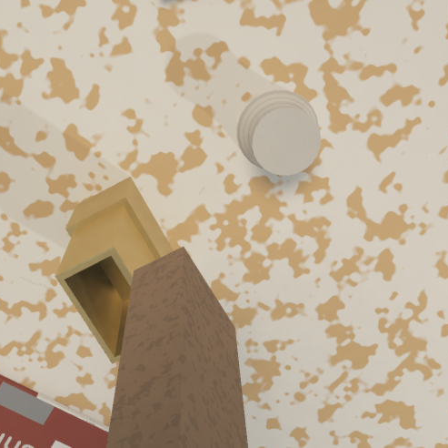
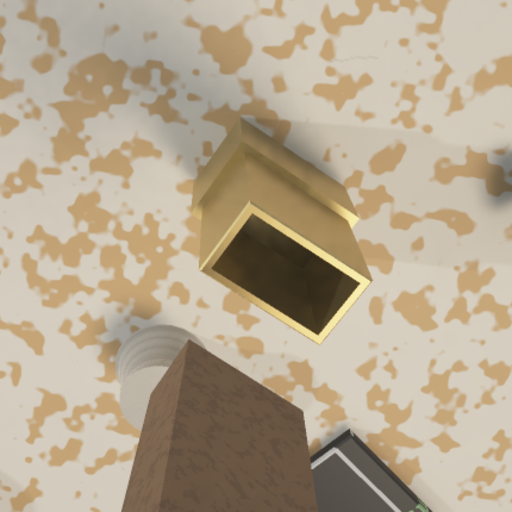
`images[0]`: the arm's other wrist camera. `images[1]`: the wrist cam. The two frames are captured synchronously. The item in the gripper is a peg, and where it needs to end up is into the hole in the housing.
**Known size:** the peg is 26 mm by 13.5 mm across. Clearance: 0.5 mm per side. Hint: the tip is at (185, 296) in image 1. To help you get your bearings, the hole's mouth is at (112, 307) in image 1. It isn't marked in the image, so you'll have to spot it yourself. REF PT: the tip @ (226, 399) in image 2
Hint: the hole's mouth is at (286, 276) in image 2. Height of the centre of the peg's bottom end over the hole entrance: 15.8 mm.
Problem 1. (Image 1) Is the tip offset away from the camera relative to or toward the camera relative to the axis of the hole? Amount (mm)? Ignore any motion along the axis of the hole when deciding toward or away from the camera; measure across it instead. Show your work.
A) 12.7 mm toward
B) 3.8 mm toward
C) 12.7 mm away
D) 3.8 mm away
Image 1: tip at (185, 296), hole at (112, 307)
Image 2: tip at (226, 399), hole at (286, 276)
Let g be the gap along the axis, d the offset away from image 1's camera, and s the offset to the right in image 1
s ≈ 18.4 mm
In image 1 it looks -5.6 mm out along the axis: 0.47 g + 0.88 d - 0.1 s = -5.6
In image 2 it looks 21.3 mm out along the axis: 0.42 g - 0.89 d + 0.18 s = 21.3
Solving: g = 15.8 mm, d = -12.7 mm
Final answer: A

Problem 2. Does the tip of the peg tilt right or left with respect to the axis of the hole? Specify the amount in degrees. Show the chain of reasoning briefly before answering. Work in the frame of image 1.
Tip at (185, 296)
30 mm back along its center line: (184, 380)
If it were straight, that would be at (188, 365)
The difference has a component of 2.4 px left
At about 5.02 px/mm, that's 2.4 / 5.02 = 0.5 mm
Its back end leans asin(0.5 / 30) = 1° that way, so its tip points right
Final answer: right, 1°

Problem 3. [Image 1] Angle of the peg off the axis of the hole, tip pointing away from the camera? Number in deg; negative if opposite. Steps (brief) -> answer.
If it were straight, the peg would be seen about 26° from end-on
It's seen about 33° from end-on
Its back end leans 33 - 26 = 7° away from the camera, so its tip points toward the camera
Final answer: -7

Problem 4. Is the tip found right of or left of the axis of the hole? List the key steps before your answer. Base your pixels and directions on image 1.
Tip at (185, 296), hole at (112, 307)
Gap along the axis ≈ 15.8 mm
Pushed straight in, it lands at (184, 270)
Its miss has a component of 68.1 px right
Scale that way ≈ 3.71 px/mm
Offset = 68.1 / 3.71 = 18.4 mm
Final answer: right
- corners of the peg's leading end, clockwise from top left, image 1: (141, 269), (181, 249), (228, 323), (189, 340)
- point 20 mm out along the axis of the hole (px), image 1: (105, 346)
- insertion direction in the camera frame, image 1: [-0.01, -0.31, 0.95]
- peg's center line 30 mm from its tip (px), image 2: (222, 486)
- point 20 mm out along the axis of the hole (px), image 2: (294, 322)
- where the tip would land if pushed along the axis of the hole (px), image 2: (226, 357)
